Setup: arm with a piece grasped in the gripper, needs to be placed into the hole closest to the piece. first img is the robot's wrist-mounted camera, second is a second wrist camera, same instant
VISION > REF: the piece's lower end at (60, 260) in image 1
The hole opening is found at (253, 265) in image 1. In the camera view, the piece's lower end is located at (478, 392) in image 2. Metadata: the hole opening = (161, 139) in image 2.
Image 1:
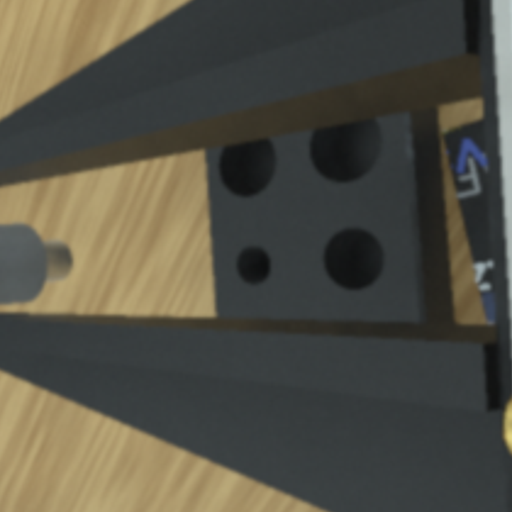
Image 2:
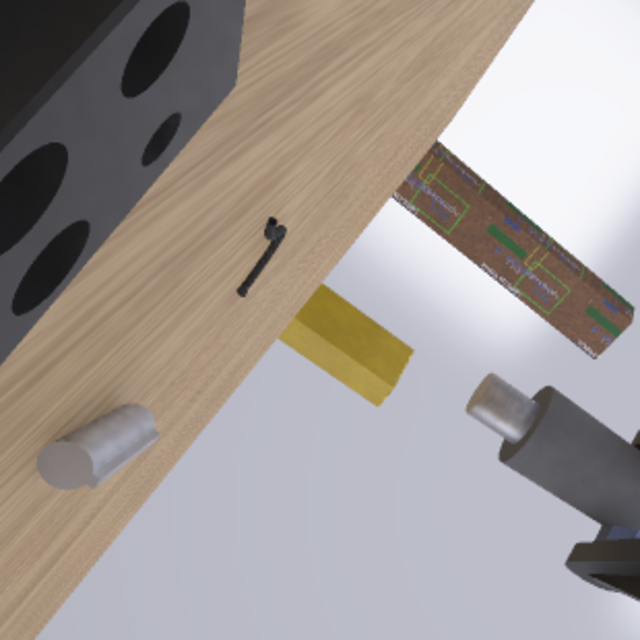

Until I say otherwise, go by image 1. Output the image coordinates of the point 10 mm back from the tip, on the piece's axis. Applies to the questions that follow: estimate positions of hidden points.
(25, 262)
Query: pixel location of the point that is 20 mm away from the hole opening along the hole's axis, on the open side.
(200, 266)
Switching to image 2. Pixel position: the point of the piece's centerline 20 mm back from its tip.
(562, 448)
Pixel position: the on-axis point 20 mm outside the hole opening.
(272, 222)
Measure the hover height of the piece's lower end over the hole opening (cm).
6.52
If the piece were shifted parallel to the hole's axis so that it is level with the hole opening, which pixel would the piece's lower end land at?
(151, 152)
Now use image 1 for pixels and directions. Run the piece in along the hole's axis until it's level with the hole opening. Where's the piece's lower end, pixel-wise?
(251, 255)
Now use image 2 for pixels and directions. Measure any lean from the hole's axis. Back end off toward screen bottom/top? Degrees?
Toward screen top, 2°
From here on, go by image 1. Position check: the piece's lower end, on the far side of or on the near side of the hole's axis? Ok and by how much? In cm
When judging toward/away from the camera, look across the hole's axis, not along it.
0.04 cm to the far side
